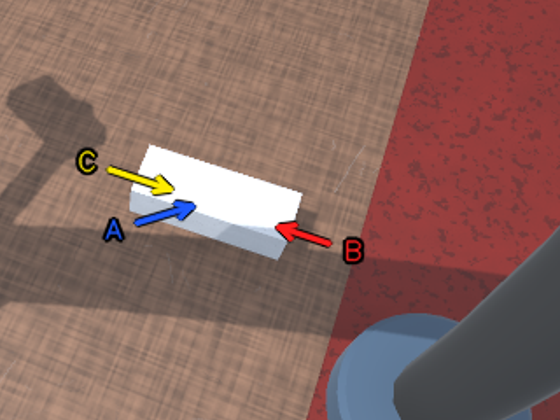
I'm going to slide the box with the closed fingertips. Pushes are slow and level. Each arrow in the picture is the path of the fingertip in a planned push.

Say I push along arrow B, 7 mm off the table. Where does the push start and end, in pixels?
From (328, 243) to (279, 227)

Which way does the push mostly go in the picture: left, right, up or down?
left

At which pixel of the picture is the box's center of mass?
(213, 202)

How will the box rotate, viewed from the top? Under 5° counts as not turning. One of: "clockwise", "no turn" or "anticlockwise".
no turn
